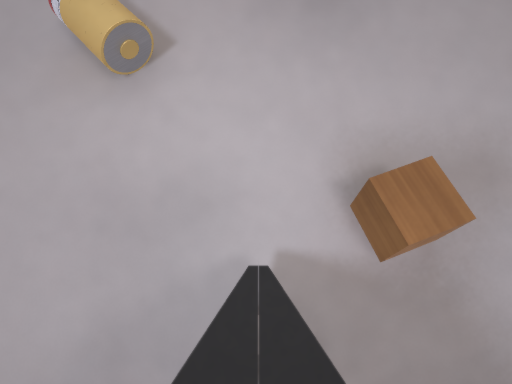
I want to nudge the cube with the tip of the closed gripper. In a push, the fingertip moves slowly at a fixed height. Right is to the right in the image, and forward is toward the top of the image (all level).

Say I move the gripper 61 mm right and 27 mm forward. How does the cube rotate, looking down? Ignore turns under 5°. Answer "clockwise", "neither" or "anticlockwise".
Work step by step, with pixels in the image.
The push goes from (258, 278) to (399, 213).
In the image, it goes mostly right.
The center of mass is at (405, 211). Projected to the push's height, it's at (409, 207).
The push's line passes through the center of mass.
Pushing right, through the center of mass, slides it with almost no turn.
Answer: neither

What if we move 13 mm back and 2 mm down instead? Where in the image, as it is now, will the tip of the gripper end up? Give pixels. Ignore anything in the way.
(258, 313)

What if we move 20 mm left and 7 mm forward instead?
(209, 260)
